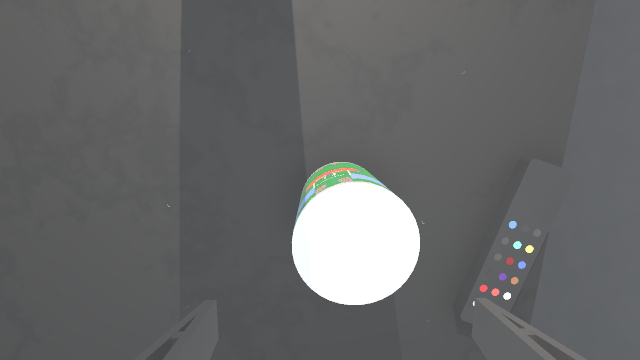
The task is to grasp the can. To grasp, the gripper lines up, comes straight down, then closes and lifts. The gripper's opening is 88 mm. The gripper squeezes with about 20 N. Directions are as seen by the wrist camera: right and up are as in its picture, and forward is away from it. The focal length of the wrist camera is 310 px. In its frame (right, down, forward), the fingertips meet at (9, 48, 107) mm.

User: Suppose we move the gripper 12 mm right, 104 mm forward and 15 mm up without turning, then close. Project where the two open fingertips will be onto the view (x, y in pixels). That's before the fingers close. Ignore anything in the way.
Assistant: (285, 228) and (415, 228)

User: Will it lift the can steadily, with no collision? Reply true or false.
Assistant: true

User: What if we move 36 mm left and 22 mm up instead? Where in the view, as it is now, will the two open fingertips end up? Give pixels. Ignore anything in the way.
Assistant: (111, 254) and (368, 253)

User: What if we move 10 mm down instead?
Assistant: (217, 347) and (473, 345)

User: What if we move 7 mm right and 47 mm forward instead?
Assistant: (262, 276) and (440, 275)

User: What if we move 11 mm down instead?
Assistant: (216, 351) and (472, 349)

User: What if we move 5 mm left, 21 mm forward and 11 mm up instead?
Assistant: (223, 270) and (436, 268)

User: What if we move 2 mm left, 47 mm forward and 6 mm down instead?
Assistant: (244, 288) and (423, 287)
